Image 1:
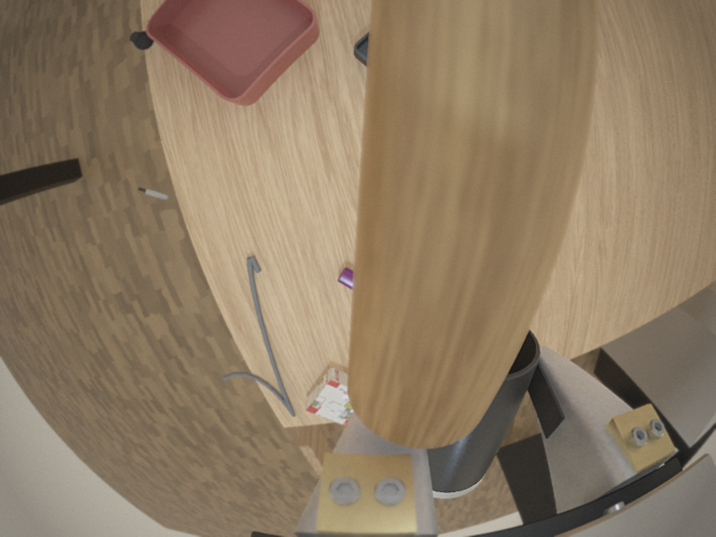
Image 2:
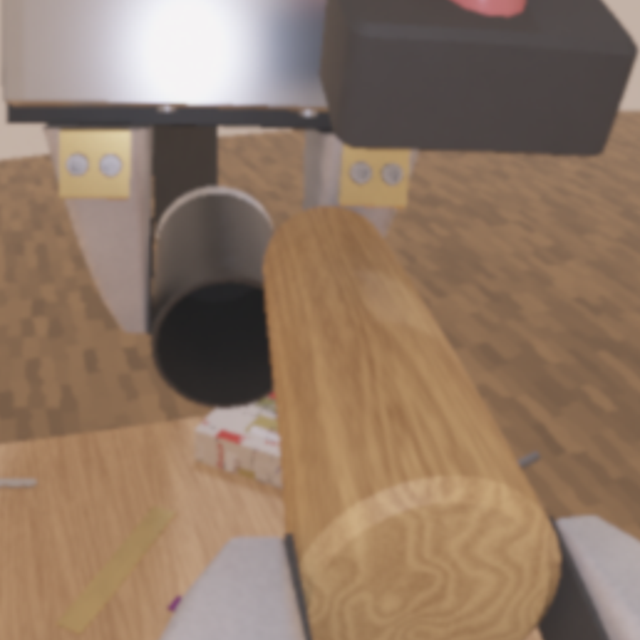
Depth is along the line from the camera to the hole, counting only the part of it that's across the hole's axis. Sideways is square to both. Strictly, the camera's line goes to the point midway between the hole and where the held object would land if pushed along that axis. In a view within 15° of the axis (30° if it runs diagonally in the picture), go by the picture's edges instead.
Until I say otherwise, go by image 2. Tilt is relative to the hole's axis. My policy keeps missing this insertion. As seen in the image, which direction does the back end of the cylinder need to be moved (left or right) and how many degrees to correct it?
Right, 2 degrees
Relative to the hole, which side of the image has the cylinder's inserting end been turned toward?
Right
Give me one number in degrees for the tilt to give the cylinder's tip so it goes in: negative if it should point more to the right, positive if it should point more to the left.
+2°
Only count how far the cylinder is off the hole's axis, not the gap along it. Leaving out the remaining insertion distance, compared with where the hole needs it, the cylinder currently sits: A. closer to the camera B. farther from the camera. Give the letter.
A
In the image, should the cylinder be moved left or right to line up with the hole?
Left
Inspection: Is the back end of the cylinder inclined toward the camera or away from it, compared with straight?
The back end is inclined 8° toward the camera.
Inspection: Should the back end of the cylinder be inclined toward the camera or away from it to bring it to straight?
The back end should be inclined 8° away from the camera.
